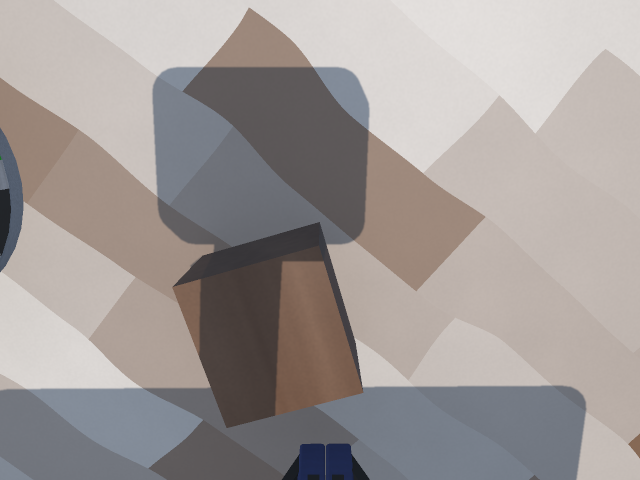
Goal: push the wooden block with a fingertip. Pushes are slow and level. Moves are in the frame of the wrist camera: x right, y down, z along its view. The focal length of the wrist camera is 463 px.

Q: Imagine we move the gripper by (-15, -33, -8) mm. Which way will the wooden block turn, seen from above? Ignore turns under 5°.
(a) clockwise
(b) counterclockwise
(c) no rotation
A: a
